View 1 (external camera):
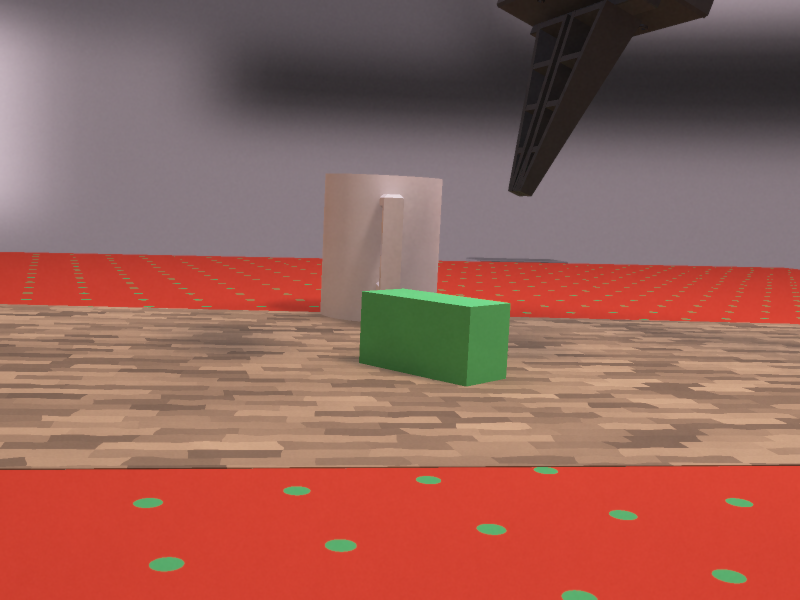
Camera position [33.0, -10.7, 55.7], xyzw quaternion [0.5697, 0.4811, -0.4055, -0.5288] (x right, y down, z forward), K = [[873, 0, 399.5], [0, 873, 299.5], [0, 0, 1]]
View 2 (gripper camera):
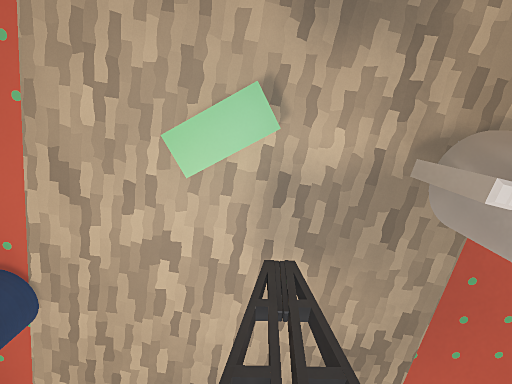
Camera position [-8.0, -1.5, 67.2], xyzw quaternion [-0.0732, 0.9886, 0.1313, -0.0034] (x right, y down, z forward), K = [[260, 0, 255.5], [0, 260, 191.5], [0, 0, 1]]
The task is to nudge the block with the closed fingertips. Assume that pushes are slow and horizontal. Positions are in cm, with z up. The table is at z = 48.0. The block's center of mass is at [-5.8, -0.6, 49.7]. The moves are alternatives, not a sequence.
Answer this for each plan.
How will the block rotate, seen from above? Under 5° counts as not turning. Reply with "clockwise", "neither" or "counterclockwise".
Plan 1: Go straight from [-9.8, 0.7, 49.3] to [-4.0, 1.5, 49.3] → clockwise
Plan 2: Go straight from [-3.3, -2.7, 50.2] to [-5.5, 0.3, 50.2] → counterclockwise
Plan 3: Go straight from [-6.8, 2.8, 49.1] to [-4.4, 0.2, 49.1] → clockwise
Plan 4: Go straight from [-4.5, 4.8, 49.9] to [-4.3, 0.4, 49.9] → clockwise
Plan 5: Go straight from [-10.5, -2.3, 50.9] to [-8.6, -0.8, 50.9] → clockwise
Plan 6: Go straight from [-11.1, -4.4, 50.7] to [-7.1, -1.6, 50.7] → neither
